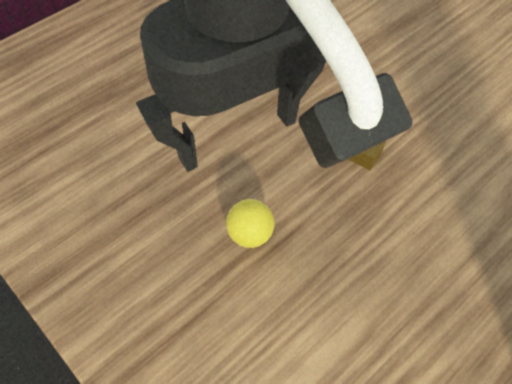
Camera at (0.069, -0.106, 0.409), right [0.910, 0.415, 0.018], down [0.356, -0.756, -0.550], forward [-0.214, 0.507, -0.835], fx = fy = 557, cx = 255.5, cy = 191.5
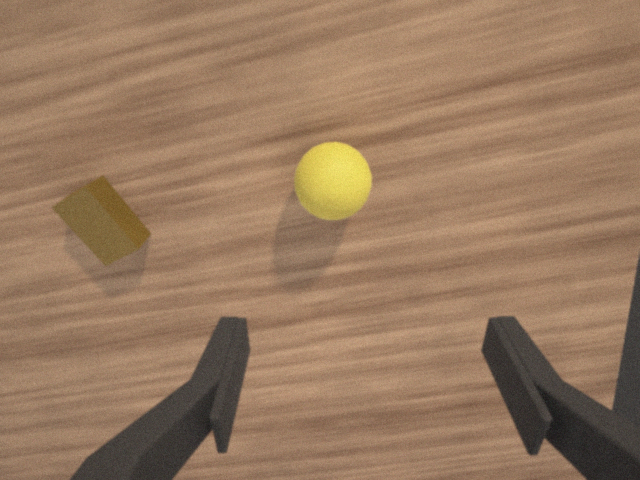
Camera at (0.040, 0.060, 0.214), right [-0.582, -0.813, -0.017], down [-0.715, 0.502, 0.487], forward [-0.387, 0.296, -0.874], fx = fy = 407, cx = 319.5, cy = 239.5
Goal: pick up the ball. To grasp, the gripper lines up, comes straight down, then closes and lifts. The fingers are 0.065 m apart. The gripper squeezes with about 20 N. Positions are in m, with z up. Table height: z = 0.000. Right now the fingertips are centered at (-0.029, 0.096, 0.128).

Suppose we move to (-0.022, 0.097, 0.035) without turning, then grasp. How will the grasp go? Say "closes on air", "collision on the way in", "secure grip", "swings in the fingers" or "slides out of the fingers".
slides out of the fingers

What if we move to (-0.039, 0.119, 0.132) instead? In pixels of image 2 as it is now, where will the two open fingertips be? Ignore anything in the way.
(209, 398) and (430, 399)

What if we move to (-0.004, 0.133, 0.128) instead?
(86, 334) and (317, 334)
